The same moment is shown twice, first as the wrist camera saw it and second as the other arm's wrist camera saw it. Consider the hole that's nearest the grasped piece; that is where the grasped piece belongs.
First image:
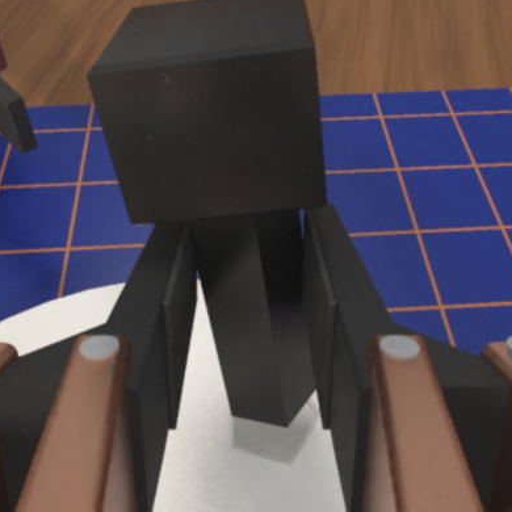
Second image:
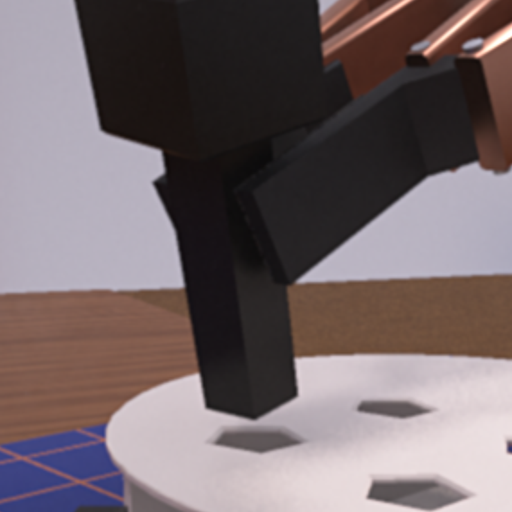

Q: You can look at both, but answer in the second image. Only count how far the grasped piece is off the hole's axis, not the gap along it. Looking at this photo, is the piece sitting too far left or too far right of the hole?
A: It's sitting too far left.
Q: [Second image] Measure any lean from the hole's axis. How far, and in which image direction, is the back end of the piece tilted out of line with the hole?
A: 7° to the left
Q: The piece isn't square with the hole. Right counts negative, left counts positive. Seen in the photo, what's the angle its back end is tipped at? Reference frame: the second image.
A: 7°
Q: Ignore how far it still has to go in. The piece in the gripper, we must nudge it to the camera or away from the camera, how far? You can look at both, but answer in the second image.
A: Away from the camera, 1.2 mm.
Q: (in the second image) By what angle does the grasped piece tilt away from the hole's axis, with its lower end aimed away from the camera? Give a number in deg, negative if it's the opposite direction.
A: 16
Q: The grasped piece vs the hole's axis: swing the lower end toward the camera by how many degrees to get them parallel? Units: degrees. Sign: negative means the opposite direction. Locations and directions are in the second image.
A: 16
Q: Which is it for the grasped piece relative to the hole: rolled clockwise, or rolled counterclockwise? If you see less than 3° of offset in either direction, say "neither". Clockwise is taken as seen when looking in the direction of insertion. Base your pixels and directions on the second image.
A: neither
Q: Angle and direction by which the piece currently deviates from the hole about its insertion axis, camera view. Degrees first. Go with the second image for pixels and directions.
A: 2° clockwise
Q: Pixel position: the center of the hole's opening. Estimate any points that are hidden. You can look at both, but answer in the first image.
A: (271, 414)
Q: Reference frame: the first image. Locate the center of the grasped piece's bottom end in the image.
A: (271, 392)
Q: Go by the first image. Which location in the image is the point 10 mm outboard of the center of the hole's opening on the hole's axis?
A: (272, 399)
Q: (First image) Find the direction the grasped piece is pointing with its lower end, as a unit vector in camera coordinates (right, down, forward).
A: [0.13, 0.83, 0.53]
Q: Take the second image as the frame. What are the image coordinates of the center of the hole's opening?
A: (255, 437)
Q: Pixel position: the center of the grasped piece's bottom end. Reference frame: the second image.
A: (251, 398)
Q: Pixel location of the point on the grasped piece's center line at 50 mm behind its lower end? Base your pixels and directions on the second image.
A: (224, 202)
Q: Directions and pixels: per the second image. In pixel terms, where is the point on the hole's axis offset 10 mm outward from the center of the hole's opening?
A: (256, 399)
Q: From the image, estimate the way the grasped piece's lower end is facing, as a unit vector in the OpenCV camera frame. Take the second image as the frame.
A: [0.06, 0.81, 0.59]
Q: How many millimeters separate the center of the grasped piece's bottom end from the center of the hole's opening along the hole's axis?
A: 10.3 mm
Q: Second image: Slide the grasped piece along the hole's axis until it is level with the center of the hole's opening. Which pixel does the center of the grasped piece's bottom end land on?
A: (251, 438)
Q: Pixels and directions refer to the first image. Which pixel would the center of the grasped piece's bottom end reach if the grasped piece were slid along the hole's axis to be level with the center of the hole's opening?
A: (270, 408)
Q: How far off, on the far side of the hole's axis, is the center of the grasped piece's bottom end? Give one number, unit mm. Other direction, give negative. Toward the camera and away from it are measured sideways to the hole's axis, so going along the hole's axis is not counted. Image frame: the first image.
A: 1.7
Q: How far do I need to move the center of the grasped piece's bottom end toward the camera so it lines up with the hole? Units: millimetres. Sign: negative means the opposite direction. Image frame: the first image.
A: 1.7
